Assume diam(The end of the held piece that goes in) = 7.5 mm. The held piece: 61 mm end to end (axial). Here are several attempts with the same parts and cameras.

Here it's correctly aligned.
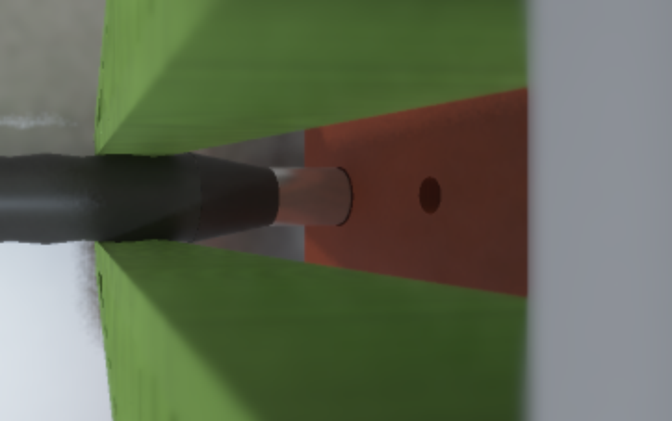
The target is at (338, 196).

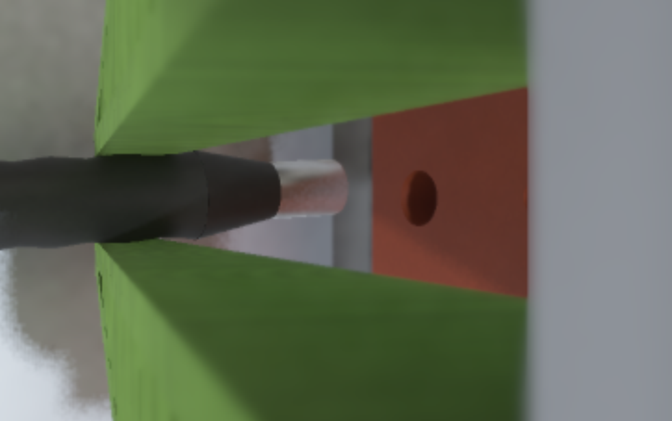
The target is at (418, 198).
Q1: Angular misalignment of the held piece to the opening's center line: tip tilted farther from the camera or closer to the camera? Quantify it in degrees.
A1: 0°
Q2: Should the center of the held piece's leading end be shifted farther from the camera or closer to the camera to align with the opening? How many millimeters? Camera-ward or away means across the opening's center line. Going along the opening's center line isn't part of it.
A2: Farther, 0.2 mm
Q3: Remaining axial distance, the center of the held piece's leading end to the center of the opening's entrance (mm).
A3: 13.2 mm

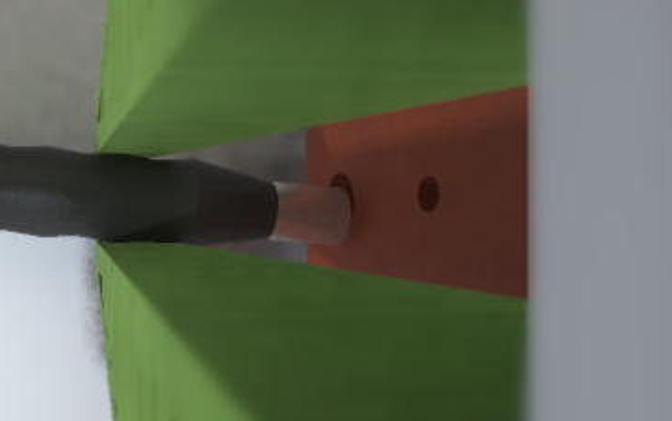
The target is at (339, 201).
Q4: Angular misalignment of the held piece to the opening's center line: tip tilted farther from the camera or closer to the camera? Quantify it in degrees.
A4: Closer, 1°
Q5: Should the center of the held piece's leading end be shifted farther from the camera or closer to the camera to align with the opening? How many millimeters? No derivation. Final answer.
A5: Farther, 1.9 mm
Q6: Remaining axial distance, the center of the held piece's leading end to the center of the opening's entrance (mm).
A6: 1.1 mm

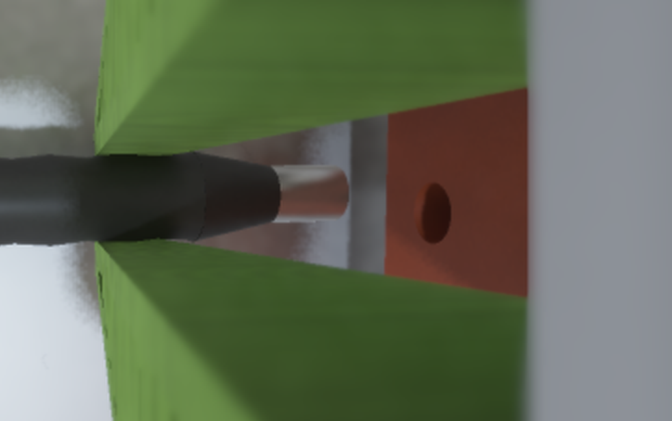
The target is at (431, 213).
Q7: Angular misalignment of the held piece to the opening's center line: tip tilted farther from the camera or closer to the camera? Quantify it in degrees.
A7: Farther, 2°
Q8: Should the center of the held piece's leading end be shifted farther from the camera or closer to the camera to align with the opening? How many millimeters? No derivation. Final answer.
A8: Closer, 6.7 mm
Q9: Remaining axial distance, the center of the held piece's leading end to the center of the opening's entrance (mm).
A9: 9.7 mm

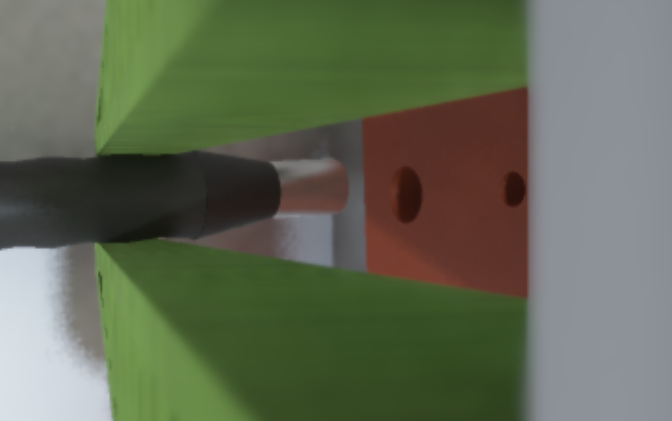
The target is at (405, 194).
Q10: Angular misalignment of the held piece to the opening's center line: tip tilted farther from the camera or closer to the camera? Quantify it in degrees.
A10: Farther, 2°
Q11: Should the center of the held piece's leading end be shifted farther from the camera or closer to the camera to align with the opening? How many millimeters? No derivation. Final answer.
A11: Farther, 0.3 mm
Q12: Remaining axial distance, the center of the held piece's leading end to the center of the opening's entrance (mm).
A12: 10.5 mm

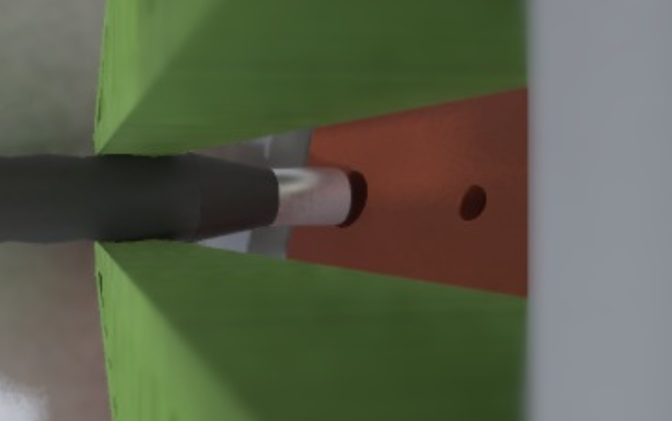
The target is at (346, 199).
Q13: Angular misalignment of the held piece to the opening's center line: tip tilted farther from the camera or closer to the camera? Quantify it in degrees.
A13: Closer, 9°
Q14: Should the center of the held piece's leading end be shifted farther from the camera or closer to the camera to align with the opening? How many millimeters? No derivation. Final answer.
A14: 0.0 mm
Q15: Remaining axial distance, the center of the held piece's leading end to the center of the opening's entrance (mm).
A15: 1.5 mm

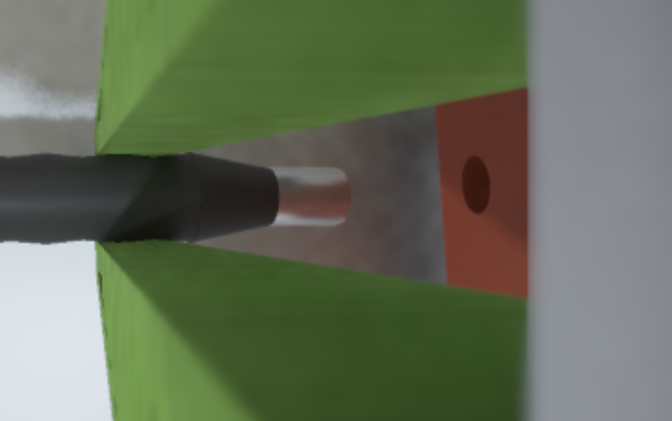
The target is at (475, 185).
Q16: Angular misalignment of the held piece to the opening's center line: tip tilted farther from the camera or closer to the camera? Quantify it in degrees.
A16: Farther, 10°
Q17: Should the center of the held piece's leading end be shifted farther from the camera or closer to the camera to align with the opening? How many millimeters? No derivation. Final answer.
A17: Farther, 1.8 mm
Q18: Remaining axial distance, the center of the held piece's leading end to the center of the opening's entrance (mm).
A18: 18.7 mm

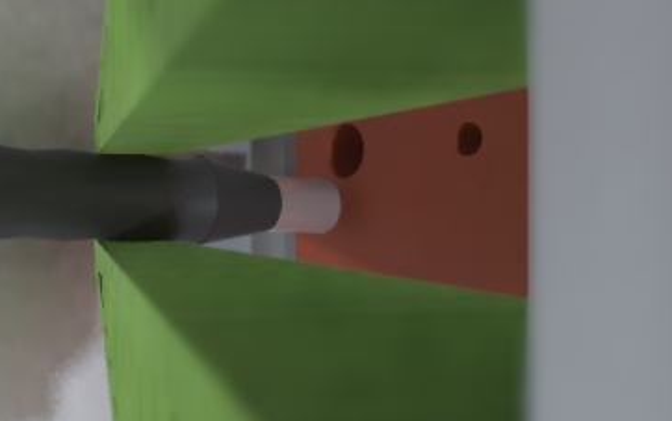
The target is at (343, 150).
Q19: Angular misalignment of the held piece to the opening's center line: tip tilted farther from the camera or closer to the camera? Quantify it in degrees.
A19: Closer, 2°
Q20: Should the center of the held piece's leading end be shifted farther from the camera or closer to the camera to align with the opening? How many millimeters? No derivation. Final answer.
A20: Closer, 0.8 mm
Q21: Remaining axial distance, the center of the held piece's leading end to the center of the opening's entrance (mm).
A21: 2.7 mm
